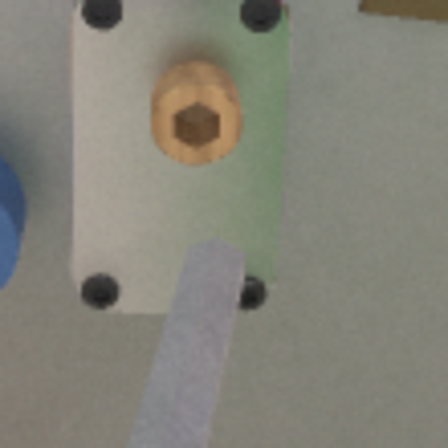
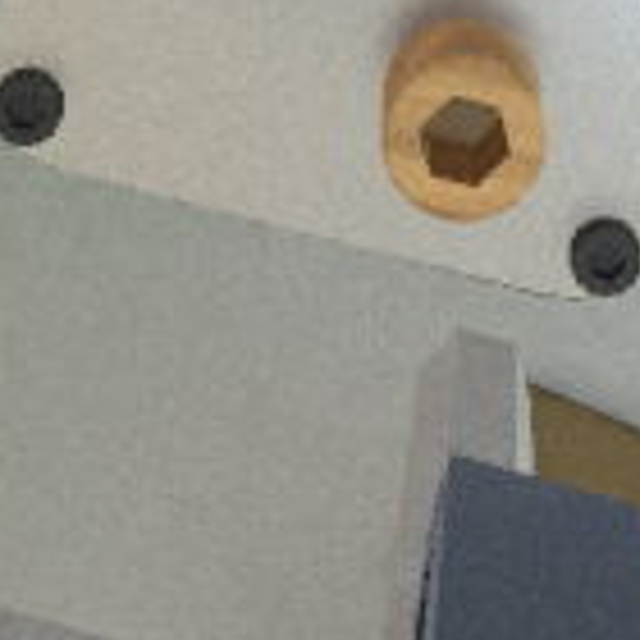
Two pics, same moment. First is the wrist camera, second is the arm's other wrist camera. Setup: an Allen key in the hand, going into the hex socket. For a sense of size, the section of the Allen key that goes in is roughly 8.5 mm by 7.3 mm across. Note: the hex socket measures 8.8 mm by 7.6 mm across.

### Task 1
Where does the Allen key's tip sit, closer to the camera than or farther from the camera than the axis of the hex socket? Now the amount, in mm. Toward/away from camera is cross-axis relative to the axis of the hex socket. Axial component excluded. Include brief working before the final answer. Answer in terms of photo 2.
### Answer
Photo 2: leading end at x=474, y=385, hex socket at x=464, y=141
Photo 1: leading end at x=216, y=260, hex socket at x=196, y=125
Let g be the gap along the axis, d the offset away from photo 2's camera, and s the offset to the right in photo 2
s ≈ -0.5 mm
In photo 2 it looks 16.6 mm out along the axis: 0.36 g + 0.93 d = 16.6
In photo 1 it looks 18.3 mm out along the axis: 0.42 g - 0.21 d - 0.89 s = 18.3
Solving: g = 43.1 mm, d = 1.2 mm
Answer: 1.2 mm farther

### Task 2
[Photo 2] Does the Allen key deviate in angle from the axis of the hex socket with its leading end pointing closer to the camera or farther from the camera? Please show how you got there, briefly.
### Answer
If it were straight, the Allen key would be seen about 26° from end-on
It's seen about 14° from end-on
Its back end leans 26 - 14 = 12° closer to the camera, so its leading end points farther from the camera
Answer: Farther

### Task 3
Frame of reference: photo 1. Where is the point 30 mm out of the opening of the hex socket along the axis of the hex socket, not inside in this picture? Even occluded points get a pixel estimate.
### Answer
x=203, y=211

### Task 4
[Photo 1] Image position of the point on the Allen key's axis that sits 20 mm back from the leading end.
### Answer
x=192, y=356

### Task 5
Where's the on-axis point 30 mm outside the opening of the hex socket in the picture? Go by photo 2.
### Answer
x=474, y=288

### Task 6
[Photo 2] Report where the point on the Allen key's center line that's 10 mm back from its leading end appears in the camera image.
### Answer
x=472, y=424

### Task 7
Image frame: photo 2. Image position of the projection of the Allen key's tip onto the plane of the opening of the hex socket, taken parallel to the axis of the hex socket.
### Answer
x=459, y=153

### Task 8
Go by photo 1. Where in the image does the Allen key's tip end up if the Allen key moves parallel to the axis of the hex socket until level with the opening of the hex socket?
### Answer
x=203, y=126

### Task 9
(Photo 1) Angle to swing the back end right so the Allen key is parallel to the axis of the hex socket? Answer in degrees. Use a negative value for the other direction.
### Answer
+11
